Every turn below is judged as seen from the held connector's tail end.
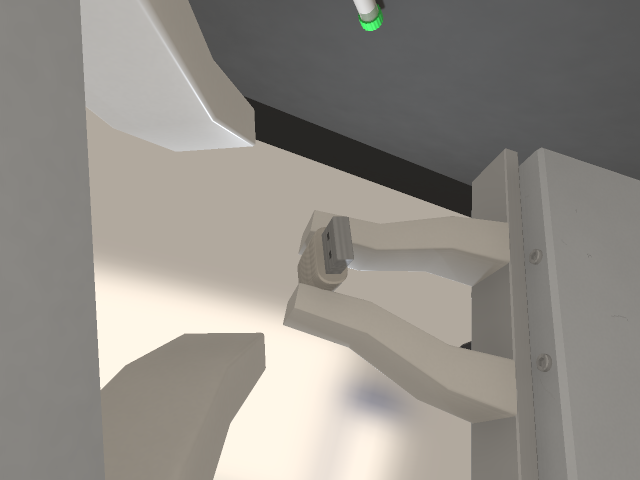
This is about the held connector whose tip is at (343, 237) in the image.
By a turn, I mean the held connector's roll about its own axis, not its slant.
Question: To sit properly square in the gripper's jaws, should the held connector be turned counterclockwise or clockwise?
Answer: counterclockwise
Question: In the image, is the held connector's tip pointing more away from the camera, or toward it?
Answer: toward
